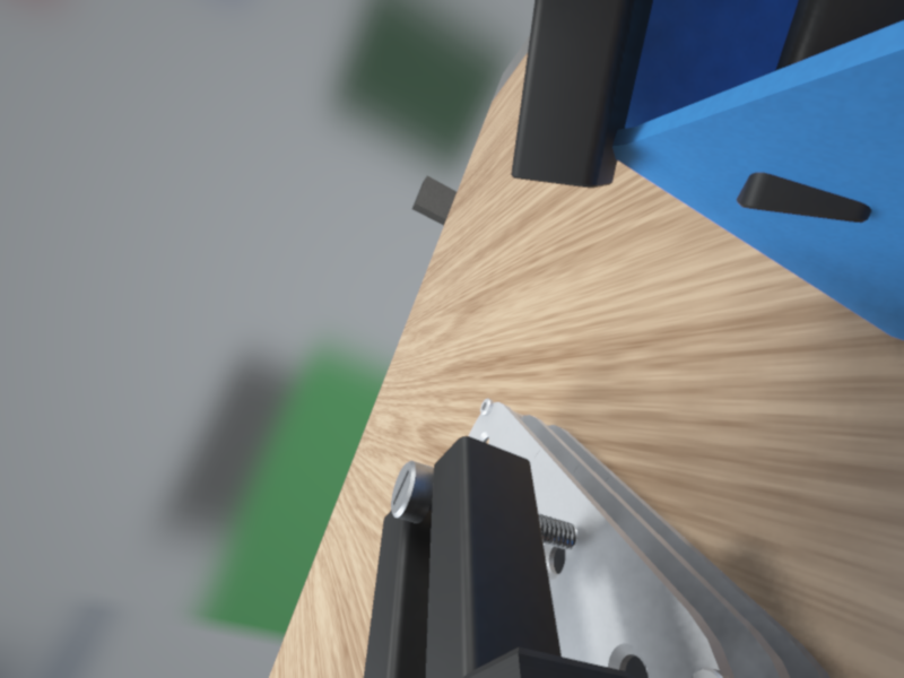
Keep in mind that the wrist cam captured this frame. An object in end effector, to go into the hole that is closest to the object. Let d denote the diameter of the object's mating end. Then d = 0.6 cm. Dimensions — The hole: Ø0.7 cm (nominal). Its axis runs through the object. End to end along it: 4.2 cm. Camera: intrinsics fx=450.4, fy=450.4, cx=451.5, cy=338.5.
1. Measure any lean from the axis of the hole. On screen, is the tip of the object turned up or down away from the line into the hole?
up
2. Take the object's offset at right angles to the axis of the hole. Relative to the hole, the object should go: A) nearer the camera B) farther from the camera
B
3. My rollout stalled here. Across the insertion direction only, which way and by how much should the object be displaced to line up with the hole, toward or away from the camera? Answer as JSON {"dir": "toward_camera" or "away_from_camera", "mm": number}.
{"dir": "away_from_camera", "mm": 8}
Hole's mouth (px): (552, 557)
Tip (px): (570, 536)
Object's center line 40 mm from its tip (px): (411, 490)
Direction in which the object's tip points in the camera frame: [0.89, 0.36, 0.29]
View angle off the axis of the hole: 54.0 degrees
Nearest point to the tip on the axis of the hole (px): (546, 555)
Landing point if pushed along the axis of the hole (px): (577, 538)
